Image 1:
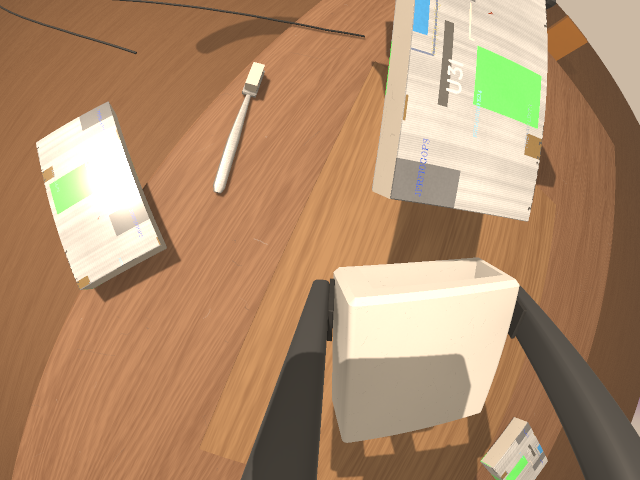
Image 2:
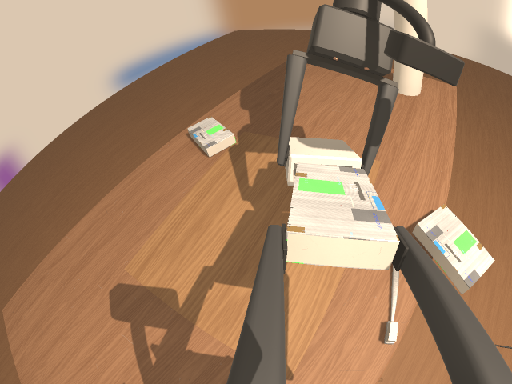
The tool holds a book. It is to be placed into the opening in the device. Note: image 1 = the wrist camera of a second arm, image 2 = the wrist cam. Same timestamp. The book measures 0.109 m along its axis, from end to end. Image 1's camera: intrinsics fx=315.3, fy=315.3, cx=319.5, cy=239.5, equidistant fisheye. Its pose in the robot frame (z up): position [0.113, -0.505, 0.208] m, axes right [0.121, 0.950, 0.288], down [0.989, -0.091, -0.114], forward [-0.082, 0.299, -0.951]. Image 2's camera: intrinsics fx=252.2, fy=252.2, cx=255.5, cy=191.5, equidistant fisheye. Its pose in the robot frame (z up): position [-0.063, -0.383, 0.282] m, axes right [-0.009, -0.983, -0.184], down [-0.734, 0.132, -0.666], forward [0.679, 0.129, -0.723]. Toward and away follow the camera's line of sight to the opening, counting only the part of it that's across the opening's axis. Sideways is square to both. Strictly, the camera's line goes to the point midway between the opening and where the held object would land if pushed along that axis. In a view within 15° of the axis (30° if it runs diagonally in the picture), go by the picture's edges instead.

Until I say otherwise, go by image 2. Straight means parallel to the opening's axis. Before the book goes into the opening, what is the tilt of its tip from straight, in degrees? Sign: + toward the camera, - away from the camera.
-4°

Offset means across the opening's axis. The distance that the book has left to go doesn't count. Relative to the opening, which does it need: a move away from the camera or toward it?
away

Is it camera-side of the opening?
Yes.

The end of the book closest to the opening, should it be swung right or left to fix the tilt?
It should be swung left.

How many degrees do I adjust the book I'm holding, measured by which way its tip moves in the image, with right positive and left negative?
-7°

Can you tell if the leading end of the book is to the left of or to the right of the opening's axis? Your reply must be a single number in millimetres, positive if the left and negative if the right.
-5.2

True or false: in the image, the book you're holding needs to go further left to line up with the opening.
True

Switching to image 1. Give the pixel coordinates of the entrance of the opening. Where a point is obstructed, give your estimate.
(433, 272)

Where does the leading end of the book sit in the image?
(454, 206)

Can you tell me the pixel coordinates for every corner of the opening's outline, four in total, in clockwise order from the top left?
(358, 268), (477, 259), (503, 274), (373, 288)

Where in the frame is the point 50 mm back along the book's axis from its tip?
(472, 78)

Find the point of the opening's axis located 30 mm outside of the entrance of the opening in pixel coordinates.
(440, 203)

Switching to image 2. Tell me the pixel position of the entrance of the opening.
(322, 174)

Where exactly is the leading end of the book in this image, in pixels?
(329, 176)

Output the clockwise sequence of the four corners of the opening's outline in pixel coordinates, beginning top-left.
(293, 163), (352, 166), (349, 185), (292, 182)

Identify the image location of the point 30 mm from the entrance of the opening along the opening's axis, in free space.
(328, 186)

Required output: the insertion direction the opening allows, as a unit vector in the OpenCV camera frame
[0.06, -0.44, 0.90]

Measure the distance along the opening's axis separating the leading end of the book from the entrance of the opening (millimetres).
30.6 mm

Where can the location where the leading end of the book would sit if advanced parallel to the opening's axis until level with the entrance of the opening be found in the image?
(323, 164)

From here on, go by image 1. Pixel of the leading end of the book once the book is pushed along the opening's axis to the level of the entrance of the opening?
(446, 281)
